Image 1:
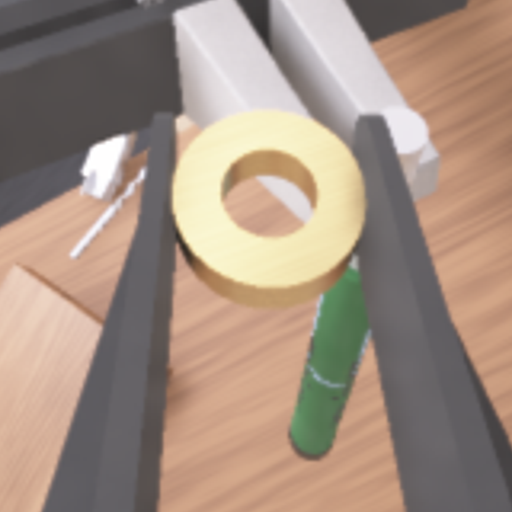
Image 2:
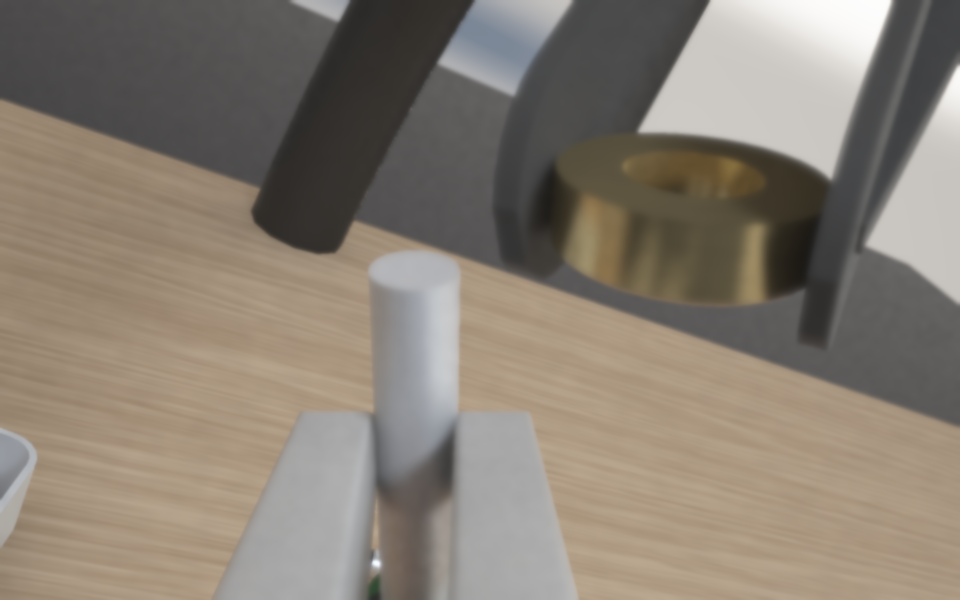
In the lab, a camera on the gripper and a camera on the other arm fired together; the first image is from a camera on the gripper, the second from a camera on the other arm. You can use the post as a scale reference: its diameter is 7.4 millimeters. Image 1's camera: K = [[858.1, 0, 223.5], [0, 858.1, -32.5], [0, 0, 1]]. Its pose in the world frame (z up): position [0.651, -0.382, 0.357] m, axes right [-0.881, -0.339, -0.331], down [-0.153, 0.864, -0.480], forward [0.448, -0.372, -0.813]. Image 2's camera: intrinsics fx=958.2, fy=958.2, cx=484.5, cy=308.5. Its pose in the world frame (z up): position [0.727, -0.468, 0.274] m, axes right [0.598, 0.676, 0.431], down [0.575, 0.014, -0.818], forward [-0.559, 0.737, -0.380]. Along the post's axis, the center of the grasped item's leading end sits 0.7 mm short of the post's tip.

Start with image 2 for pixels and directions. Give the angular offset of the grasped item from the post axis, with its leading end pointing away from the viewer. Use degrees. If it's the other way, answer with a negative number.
-1.1
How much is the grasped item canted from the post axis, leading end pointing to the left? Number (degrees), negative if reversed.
+1.2
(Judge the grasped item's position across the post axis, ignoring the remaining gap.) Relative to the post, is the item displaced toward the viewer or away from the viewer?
Away from the viewer
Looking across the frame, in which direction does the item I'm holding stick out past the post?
To the right.
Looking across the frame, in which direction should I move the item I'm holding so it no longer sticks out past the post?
To the left.
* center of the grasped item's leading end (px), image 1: (266, 218)
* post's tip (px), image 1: (400, 129)
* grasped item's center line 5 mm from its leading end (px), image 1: (268, 198)
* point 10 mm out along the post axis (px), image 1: (413, 84)
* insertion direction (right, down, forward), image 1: [-0.02, 0.70, 0.72]
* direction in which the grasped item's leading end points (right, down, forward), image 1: [0.00, 0.68, 0.73]
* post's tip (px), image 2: (414, 269)
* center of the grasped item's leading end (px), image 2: (682, 246)
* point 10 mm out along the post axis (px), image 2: (412, 152)
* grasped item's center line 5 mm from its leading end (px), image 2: (690, 191)
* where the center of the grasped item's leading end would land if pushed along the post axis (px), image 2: (681, 254)
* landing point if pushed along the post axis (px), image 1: (266, 220)
